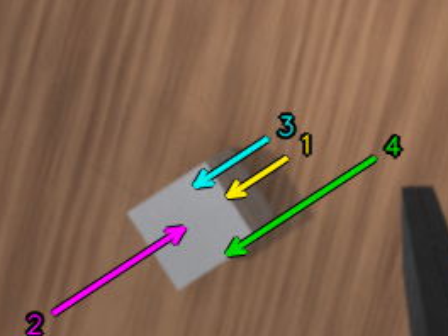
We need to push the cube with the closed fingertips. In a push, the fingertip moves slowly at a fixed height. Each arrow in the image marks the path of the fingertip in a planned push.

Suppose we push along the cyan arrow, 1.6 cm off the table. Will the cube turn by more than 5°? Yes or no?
Yes
